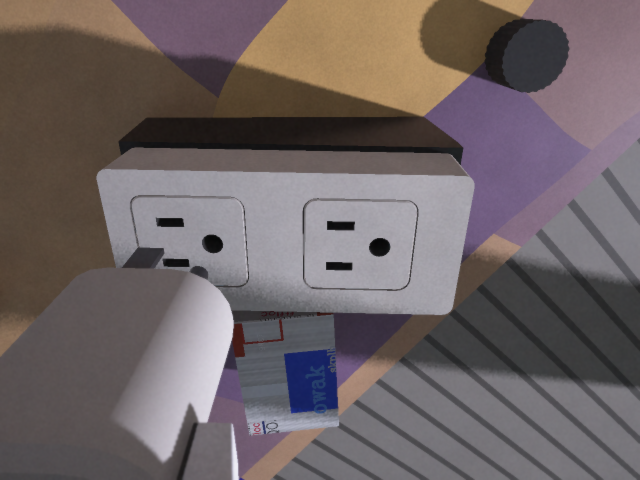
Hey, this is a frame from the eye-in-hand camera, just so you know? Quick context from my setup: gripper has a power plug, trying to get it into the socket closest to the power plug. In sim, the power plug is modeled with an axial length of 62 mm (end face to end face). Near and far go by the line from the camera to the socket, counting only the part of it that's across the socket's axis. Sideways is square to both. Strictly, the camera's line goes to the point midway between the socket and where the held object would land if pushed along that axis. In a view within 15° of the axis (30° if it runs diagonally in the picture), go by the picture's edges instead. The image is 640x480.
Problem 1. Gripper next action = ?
It's lined up and straight, so guide it straight in.
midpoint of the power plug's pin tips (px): (176, 272)
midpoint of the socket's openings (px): (191, 243)
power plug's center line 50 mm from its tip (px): (75, 445)
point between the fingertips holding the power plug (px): (82, 441)
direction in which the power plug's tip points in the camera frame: [0.02, -0.45, 0.89]
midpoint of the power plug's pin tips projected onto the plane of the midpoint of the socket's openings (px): (191, 245)
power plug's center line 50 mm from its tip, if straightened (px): (77, 445)
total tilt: 0°
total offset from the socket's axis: 0.5 mm
